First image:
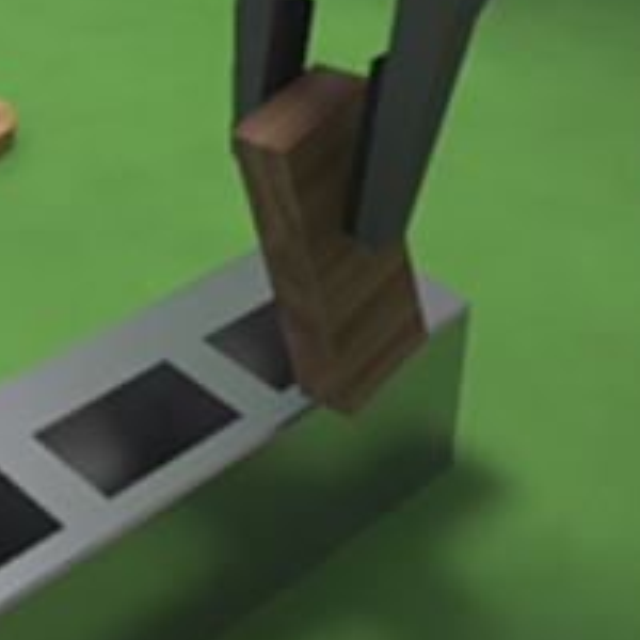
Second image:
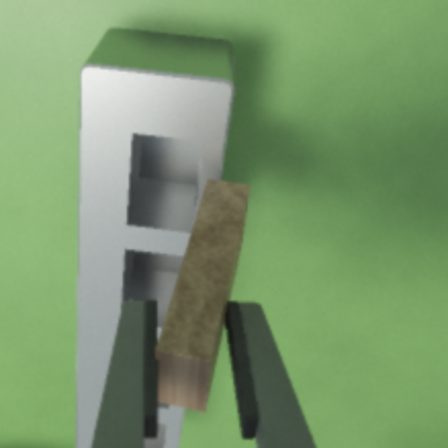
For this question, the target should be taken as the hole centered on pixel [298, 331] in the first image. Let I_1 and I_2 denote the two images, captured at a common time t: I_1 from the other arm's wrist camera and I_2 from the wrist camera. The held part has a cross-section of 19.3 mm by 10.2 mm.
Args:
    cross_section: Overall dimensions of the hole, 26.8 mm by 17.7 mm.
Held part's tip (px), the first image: [365, 365]
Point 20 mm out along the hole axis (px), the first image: [306, 225]
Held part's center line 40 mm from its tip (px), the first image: [312, 154]
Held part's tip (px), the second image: [226, 210]
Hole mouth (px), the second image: [163, 185]
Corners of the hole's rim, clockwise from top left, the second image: [131, 132], [204, 141], [192, 233], [126, 225]
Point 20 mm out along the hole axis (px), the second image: [155, 228]
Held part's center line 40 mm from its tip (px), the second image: [191, 345]
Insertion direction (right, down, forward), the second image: [0.10, -0.52, 0.85]
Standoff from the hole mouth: 4 mm
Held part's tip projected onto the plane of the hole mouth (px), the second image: [226, 202]
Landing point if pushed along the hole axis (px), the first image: [362, 388]
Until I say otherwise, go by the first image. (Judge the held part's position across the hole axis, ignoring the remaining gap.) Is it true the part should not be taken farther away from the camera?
No
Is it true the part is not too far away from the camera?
Yes
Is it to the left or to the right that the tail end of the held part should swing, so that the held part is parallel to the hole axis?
Right
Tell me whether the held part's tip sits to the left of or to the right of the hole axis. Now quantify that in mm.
Right, 11 mm
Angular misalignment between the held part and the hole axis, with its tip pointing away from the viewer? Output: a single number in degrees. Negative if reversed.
5.7
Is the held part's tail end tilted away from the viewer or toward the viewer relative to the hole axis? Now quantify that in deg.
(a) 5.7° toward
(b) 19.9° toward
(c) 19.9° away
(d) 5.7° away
a
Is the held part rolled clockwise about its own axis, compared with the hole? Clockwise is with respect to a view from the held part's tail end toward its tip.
No
